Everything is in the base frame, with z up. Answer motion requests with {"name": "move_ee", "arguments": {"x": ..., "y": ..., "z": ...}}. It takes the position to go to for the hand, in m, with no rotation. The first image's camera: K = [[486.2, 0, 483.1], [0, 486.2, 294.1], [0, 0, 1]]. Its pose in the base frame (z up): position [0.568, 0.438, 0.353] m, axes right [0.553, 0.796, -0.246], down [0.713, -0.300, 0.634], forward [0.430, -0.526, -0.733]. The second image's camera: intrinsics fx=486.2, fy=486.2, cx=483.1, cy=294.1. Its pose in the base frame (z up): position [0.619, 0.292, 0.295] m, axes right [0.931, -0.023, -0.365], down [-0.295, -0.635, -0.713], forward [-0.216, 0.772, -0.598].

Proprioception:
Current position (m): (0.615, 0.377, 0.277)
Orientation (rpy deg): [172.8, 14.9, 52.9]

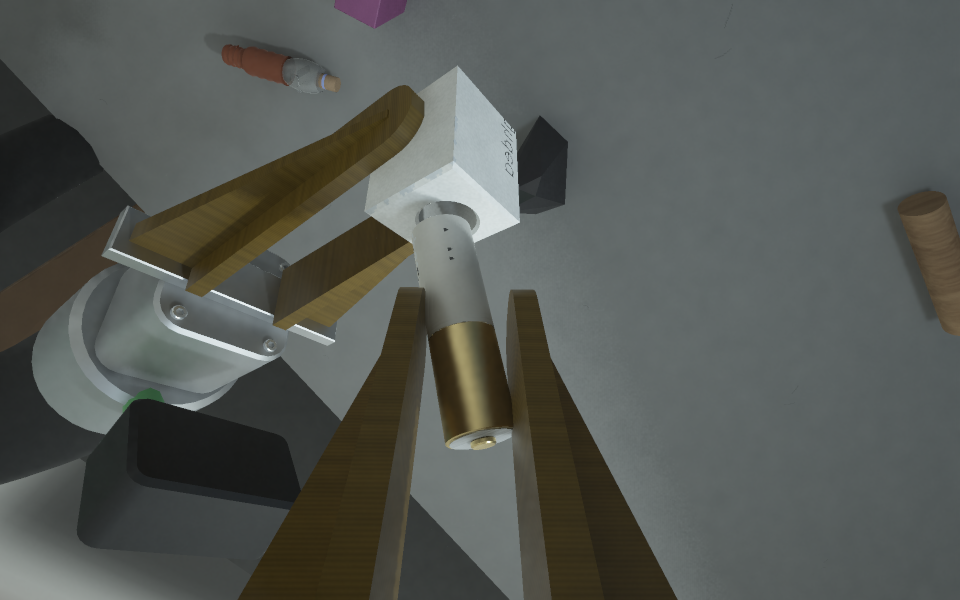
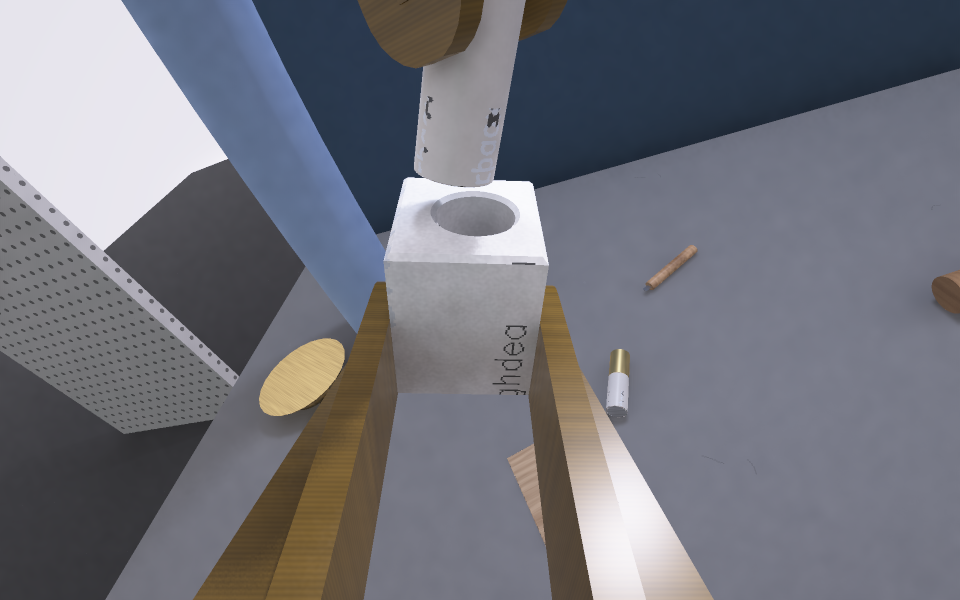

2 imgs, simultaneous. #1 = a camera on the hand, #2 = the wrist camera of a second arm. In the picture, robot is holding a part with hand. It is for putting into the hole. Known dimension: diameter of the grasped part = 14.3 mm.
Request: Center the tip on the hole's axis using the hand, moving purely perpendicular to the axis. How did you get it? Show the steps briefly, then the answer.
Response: Now at (0.615, 0.377, 0.277)
Move by (0.004, -0.002, -0.002)
x: 0.615 + 0.004 = 0.619
y: 0.377 - 0.002 = 0.375
z: 0.277 - 0.002 = 0.275
=> {"name": "move_ee", "arguments": {"x": 0.619, "y": 0.375, "z": 0.275}}
